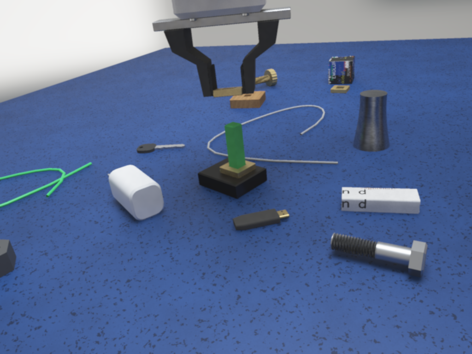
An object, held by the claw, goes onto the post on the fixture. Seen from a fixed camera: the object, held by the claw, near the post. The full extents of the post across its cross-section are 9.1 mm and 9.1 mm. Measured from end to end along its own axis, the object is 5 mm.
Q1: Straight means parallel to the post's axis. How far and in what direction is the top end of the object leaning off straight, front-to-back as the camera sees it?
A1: 10° away from the camera
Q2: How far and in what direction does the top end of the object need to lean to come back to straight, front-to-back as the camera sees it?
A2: 10° toward the camera
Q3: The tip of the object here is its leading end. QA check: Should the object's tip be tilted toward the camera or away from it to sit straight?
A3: The tip should be tilted 10° away from the camera.
